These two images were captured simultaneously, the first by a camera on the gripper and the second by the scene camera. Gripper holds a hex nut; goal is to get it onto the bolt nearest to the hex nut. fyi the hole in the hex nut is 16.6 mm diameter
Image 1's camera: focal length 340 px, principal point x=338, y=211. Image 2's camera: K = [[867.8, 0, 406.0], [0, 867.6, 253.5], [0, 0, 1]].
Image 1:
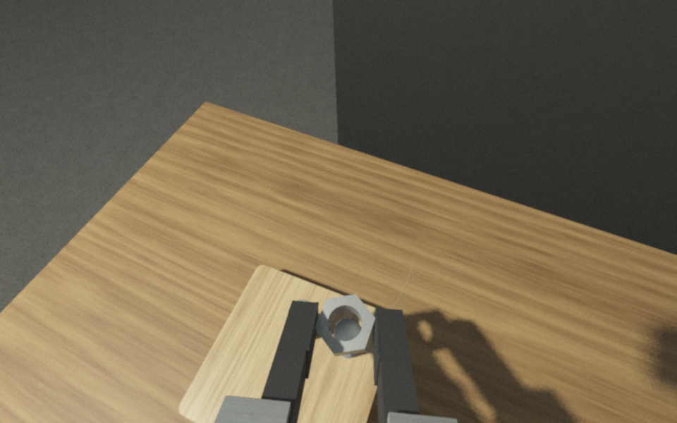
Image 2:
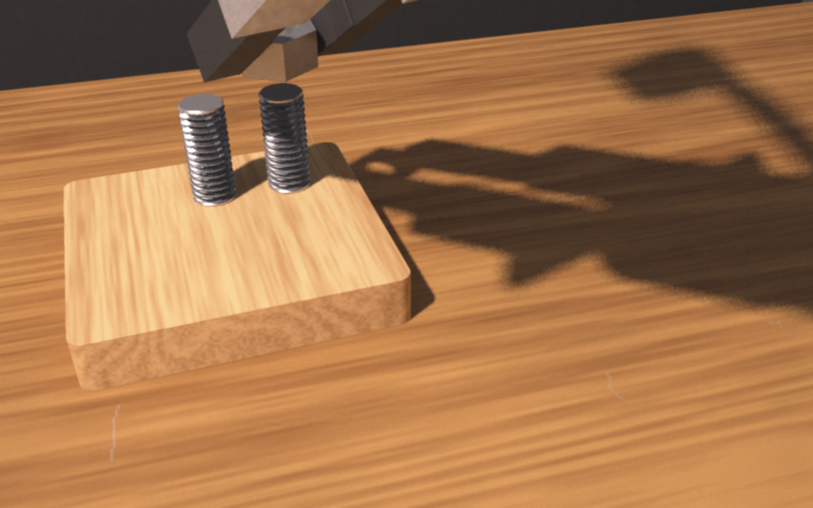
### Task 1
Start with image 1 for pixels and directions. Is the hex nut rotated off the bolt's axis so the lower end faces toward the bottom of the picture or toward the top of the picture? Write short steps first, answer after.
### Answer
Lower end at x=346, y=327
10 mm back along its center line: x=345, y=324
If it were straight, that would be at x=345, y=322
The difference has a component of 1.4 px toward the bottom of the picture
At about 2.09 px/mm, that's 1.4 / 2.09 = 0.7 mm
Its top leans asin(0.7 / 10) = 4° that way, so its lower end points toward the top of the picture
Answer: Up

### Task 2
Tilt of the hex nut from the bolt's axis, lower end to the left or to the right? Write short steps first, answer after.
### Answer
Lower end at x=346, y=327
10 mm back along its center line: x=345, y=324
If it were straight, that would be at x=345, y=322
The difference has a component of 0.7 px to the left
At about 2.04 px/mm, that's 0.7 / 2.04 = 0.3 mm
Its top leans asin(0.3 / 10) = 2° that way, so its lower end points to the right
Answer: Right
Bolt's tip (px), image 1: x=347, y=331
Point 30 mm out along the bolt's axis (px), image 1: x=347, y=317
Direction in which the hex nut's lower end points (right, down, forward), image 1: [0.06, 0.47, 0.88]
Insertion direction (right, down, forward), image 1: [0.03, 0.53, 0.85]
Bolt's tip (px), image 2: x=280, y=91
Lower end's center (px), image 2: x=276, y=63
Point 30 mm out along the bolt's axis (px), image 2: x=272, y=6
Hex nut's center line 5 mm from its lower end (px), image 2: x=275, y=49
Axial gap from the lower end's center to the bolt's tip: 10.6 mm
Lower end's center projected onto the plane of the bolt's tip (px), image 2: x=279, y=92
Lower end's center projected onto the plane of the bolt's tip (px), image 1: x=346, y=332
